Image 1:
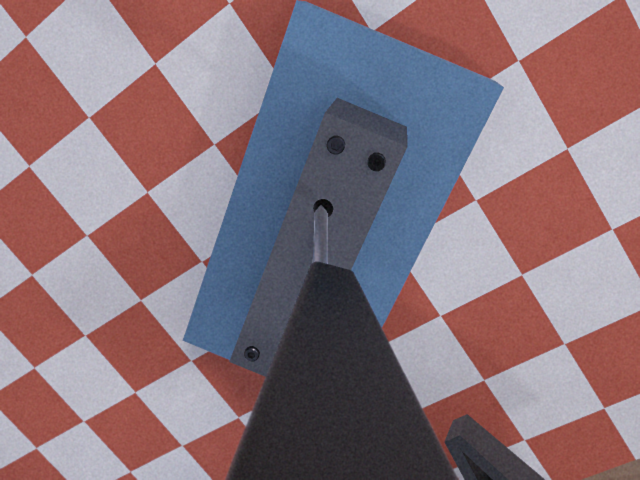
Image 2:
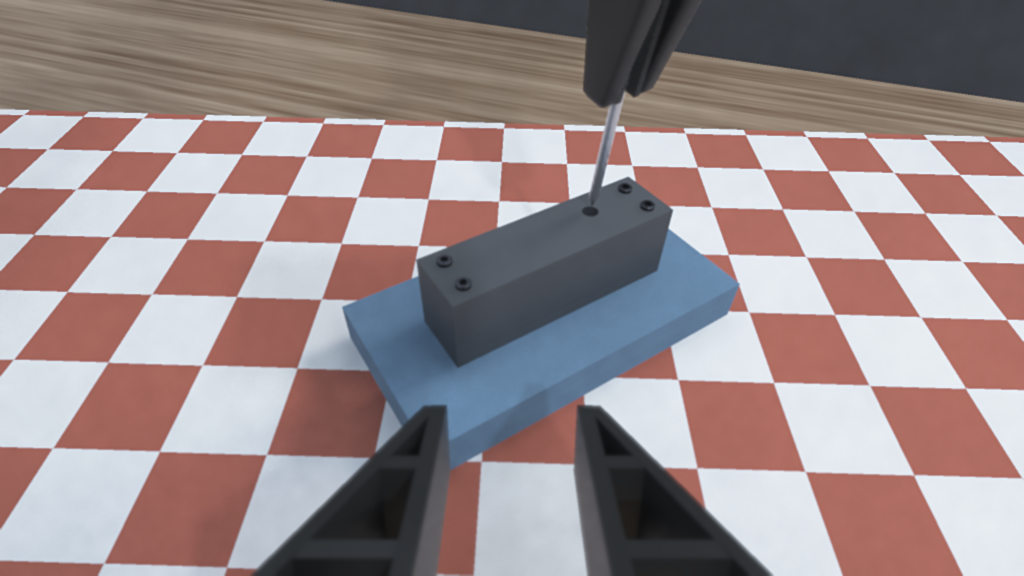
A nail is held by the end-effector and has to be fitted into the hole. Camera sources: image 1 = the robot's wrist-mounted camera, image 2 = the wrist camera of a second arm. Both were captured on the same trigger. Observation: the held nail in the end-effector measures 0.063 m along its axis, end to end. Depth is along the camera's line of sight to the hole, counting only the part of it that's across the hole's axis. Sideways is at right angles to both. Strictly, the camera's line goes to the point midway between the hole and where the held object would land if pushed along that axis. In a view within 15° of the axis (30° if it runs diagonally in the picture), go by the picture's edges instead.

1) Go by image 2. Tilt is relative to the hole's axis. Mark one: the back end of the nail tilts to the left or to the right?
right
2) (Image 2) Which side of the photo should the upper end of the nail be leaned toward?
The left.
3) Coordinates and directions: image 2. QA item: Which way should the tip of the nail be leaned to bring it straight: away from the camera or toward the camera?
The tip should be leaned 9° toward the camera.
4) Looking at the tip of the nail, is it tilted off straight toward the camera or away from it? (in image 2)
Away
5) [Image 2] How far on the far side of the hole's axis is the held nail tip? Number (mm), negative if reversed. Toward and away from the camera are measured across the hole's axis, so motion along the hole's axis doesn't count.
1.1
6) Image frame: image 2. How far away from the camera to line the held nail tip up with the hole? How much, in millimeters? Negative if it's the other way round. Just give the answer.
-1.1
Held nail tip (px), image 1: (321, 205)
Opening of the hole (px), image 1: (323, 208)
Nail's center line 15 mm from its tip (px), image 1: (320, 237)
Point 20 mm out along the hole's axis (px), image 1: (309, 241)
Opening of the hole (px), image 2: (590, 211)
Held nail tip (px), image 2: (591, 205)
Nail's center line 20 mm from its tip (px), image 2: (605, 149)
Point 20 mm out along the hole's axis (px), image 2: (599, 148)
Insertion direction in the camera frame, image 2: [-0.02, 0.70, 0.71]
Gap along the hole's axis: 1.3 mm
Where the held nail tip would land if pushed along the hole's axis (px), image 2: (591, 209)
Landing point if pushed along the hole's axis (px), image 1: (321, 204)
